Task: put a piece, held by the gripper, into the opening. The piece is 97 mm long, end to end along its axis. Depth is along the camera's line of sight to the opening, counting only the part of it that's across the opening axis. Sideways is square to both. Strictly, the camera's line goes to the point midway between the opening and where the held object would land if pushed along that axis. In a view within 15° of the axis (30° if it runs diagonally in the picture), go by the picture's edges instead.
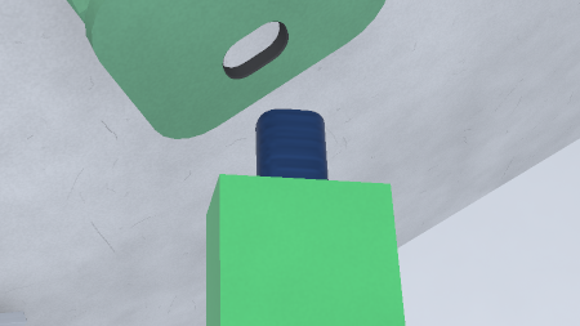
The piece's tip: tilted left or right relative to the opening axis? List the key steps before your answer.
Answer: Tip at [289, 122]
30 mm back along its center line: [295, 257]
If it were straight, that would be at [367, 234]
The difference has a component of 71.7 px left
At about 5.27 px/mm, that's 71.7 / 5.27 = 13.6 mm
Its rear end leans asin(13.6 / 30) = 27° that way, so its tip points right
Answer: right

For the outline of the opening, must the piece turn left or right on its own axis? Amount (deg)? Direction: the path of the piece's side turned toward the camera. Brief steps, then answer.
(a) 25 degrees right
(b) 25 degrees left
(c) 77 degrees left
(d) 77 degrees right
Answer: Across its tip, its midline runs from [258, 119] to [320, 124]
Matched to the opening, that would run from [258, 127] to [321, 116]
So it's rolled about 25° right
Answer: b

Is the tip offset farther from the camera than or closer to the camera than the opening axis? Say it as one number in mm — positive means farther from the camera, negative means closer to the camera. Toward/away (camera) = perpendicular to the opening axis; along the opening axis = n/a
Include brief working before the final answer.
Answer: Tip at [289, 122], opening at [255, 51]
Gap along the axis ≈ 13.4 mm
Pushed straight in, it lands at [259, 78]
Its miss has a component of 23.5 px farther from the camera
Scale that way ≈ 2.83 px/mm
Offset = 23.5 / 2.83 = 8.3 mm
Answer: 8.3

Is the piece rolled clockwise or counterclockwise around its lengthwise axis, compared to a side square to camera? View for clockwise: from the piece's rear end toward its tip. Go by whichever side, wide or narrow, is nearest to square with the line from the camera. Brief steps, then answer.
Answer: Across its tip, its midline runs from [258, 119] to [320, 124]
Square to the camera, that would run from [257, 124] to [321, 119]
So it's rolled about 16° clockwise
Answer: clockwise

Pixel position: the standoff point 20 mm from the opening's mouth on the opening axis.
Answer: [304, 120]

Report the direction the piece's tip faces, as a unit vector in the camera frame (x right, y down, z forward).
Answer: [0.00, -0.94, 0.33]

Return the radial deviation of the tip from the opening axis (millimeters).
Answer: 8.7 mm
